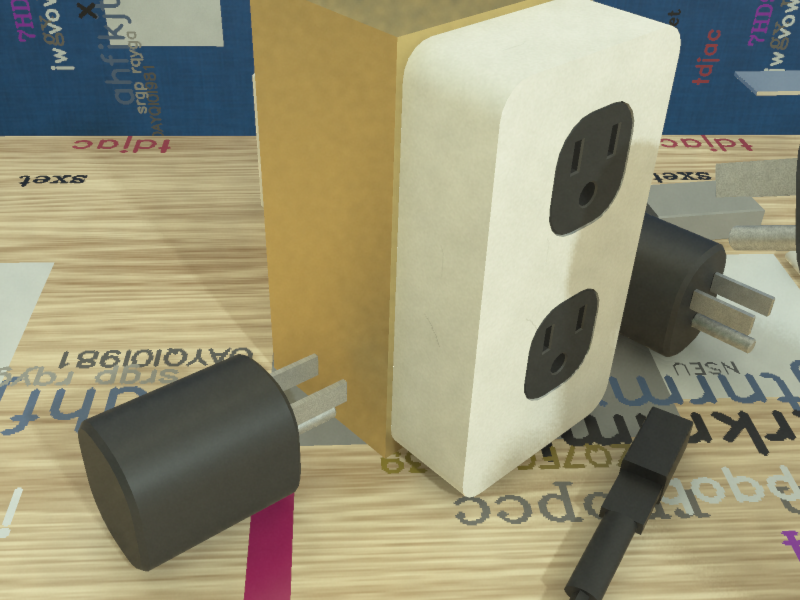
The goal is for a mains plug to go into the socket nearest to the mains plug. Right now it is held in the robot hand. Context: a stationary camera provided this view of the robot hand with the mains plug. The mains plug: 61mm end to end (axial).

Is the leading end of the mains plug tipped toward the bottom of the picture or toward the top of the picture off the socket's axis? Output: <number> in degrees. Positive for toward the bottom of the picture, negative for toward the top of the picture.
+22
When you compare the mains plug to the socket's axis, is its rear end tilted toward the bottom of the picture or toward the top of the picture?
up
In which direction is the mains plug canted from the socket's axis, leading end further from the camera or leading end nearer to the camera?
further
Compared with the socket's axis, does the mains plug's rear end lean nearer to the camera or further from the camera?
nearer
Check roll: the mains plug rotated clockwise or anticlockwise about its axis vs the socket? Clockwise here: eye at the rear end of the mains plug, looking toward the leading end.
clockwise
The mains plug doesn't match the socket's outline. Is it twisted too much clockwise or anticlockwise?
clockwise
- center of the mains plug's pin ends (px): [733, 207]
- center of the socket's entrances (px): [592, 170]
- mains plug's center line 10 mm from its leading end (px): [784, 206]
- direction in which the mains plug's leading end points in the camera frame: [-0.65, -0.05, 0.76]
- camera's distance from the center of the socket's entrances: 20.1 cm
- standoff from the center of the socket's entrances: 32 mm
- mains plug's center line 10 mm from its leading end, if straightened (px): [781, 228]
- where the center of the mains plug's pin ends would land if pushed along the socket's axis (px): [600, 150]
